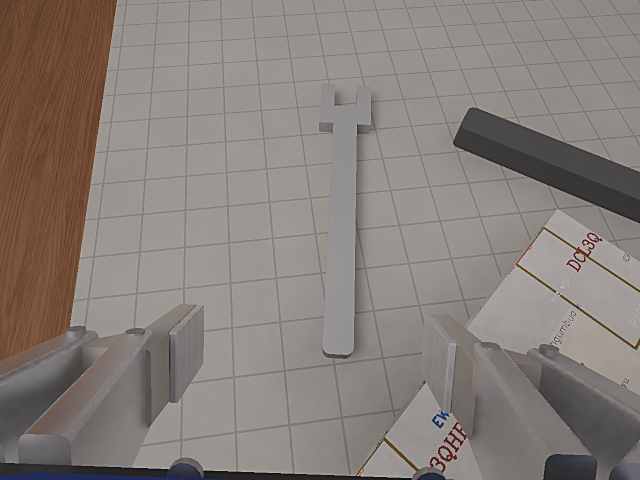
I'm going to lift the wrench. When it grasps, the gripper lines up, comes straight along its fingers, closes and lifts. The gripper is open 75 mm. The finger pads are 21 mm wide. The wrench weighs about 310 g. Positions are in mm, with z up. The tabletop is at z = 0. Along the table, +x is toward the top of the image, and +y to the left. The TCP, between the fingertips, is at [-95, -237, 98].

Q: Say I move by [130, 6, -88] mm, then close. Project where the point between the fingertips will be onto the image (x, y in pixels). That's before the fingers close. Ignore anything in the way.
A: [304, 179]

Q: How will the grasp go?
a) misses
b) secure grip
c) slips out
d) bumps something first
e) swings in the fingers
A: b
